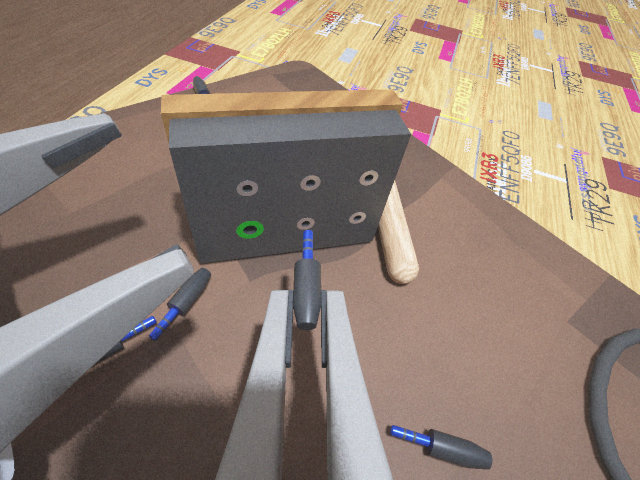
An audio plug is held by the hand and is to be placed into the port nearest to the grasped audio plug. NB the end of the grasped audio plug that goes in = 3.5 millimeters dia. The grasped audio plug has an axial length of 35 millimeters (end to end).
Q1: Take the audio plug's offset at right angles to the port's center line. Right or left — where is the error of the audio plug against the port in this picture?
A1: Left
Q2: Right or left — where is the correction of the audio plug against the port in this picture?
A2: Right
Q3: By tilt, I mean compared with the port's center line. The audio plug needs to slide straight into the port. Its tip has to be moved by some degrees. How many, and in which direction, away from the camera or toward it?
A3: 3 degrees, toward the camera.
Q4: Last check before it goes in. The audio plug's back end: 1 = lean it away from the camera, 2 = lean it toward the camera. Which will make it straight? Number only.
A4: 1
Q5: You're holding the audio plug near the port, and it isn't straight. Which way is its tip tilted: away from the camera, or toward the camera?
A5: away
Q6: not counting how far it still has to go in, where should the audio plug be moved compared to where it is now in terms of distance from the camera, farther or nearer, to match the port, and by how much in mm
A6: farther, 2 mm
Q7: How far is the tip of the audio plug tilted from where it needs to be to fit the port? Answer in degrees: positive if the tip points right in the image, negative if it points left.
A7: +13°
